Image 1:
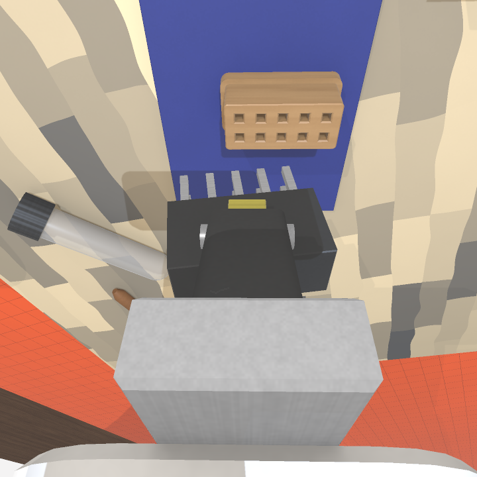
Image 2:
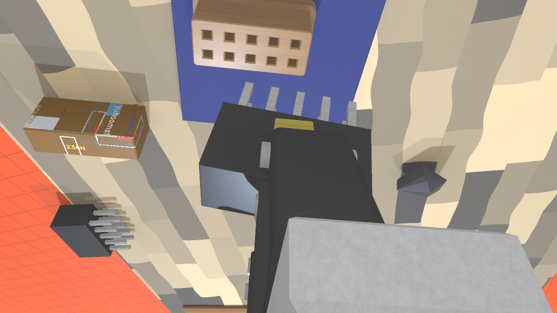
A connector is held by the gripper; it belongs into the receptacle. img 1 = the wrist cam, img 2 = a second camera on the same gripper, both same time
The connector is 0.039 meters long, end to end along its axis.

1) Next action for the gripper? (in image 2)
Tilt the connector's tail end 7.8° right, pivoting on its leading end. Shift the connector 1.70 cm left. Then push it straight in.
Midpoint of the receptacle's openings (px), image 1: (282, 128)
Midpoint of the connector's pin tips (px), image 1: (235, 183)
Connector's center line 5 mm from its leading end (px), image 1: (237, 193)
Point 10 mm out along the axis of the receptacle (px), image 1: (284, 143)
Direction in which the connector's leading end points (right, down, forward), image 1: [-0.12, -0.74, 0.67]
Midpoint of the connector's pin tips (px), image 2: (298, 105)
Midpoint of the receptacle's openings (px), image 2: (251, 49)
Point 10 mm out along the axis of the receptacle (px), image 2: (249, 65)
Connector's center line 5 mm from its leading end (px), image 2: (296, 115)
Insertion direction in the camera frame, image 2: [0.02, -0.74, 0.67]
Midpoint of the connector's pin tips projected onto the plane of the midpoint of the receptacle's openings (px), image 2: (297, 51)
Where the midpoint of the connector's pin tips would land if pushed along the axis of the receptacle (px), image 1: (237, 131)
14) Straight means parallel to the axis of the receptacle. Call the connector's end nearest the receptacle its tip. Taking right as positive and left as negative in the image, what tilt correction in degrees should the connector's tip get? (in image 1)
7.8°
